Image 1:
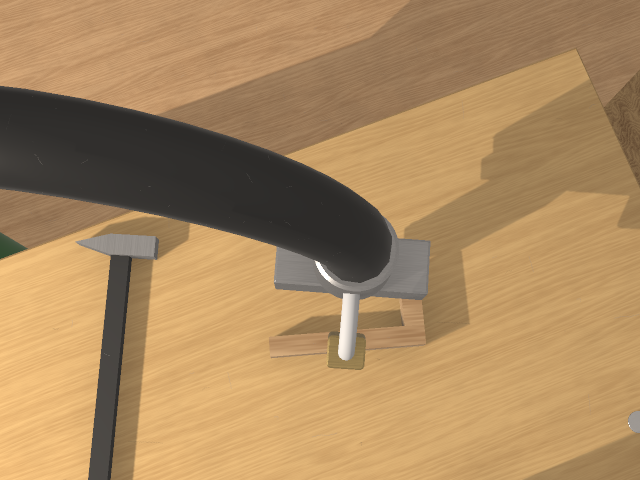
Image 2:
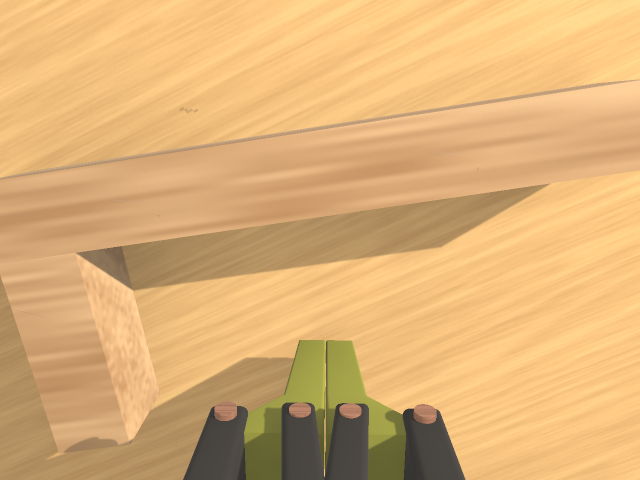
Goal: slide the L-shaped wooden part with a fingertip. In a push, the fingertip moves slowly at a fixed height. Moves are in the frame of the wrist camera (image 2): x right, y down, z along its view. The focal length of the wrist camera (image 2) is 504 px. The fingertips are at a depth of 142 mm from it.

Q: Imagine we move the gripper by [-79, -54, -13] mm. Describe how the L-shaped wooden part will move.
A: It slides, and turns clockwise by about 20° (seen from above).
